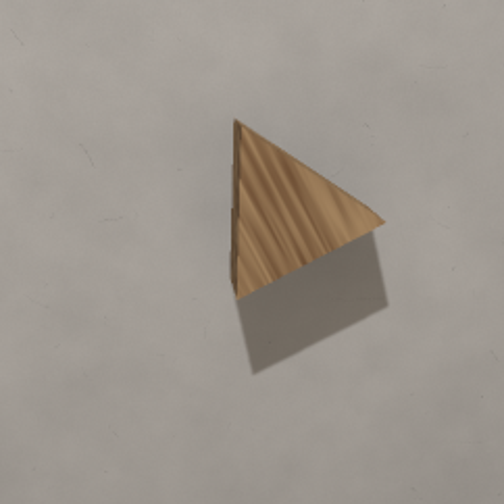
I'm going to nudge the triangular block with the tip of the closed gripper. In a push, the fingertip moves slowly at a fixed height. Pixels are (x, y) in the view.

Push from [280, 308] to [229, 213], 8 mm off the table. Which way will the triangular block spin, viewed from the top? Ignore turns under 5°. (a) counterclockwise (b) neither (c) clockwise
c
